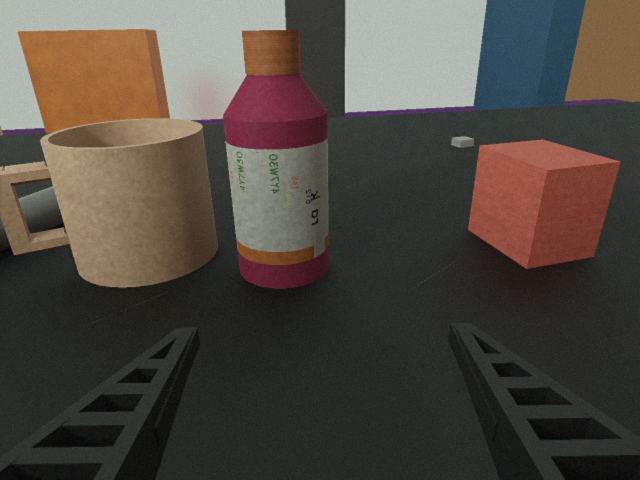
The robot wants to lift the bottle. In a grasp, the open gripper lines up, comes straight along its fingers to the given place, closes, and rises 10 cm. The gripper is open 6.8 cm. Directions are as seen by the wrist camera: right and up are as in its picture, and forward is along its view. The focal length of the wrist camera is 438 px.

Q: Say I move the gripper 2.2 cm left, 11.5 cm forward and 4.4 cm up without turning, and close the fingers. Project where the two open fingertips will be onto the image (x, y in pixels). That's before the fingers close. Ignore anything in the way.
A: [217, 207] and [344, 205]

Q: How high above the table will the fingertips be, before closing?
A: 4.6 cm

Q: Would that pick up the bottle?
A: No.

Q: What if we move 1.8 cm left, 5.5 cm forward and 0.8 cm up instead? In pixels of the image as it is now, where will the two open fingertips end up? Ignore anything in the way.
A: [193, 286] and [363, 283]

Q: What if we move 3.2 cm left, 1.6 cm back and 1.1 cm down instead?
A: [45, 394] and [332, 390]

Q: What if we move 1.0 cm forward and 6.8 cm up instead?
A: [208, 97] and [438, 93]

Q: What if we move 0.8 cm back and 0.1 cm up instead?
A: [189, 340] and [458, 335]

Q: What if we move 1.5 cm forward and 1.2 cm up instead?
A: [212, 286] and [434, 283]

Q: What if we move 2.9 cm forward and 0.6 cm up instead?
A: [222, 298] and [424, 294]

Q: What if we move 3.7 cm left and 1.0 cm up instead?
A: [62, 297] and [312, 293]

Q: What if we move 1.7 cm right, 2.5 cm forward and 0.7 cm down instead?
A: [270, 340] and [477, 336]
